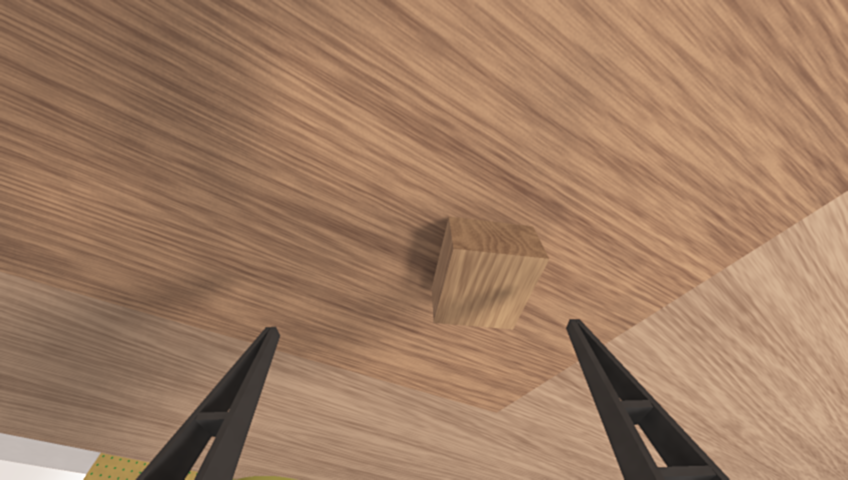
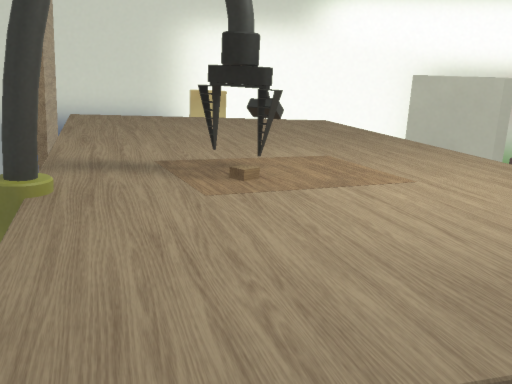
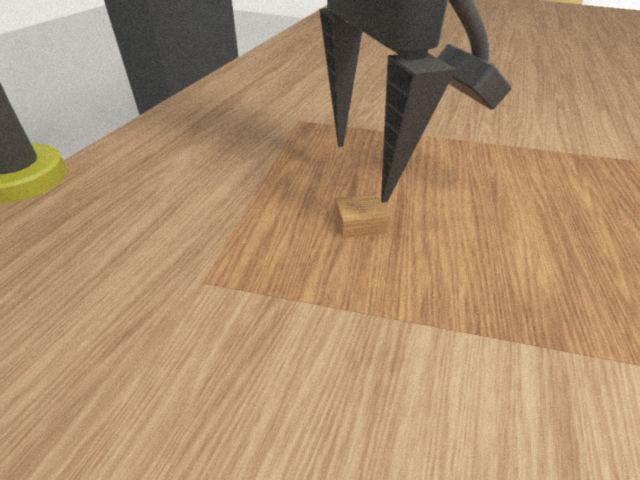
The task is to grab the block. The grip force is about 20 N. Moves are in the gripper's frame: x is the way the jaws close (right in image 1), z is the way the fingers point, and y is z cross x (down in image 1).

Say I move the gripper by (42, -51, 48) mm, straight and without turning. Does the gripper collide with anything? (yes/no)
yes

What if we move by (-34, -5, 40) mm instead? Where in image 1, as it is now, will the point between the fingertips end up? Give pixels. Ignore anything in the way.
(340, 243)

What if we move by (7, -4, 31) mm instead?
(440, 257)

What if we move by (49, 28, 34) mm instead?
(526, 301)

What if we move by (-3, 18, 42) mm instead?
(416, 277)
